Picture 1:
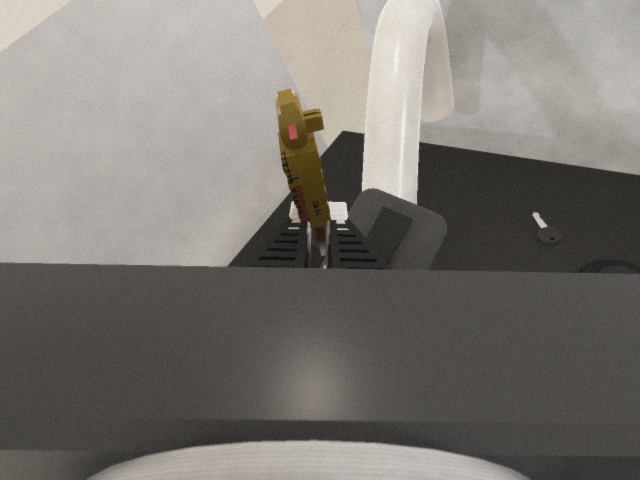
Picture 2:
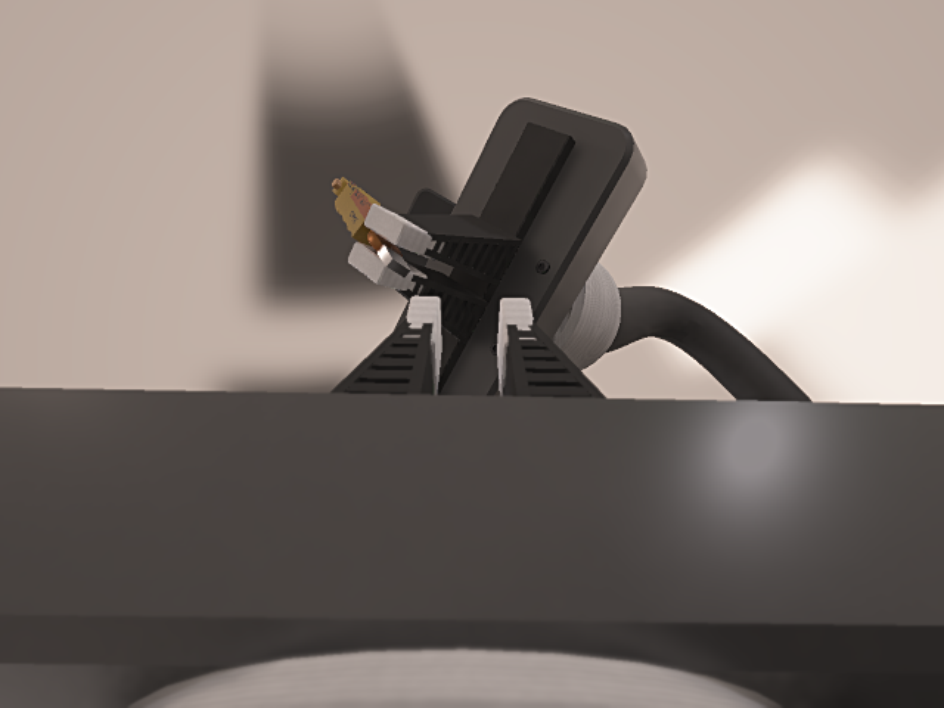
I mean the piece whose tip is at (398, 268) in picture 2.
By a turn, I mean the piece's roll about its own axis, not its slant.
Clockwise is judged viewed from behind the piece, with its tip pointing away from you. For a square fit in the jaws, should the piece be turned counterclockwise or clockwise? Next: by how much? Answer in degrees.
Clockwise, 9.7°
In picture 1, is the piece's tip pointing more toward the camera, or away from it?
Away
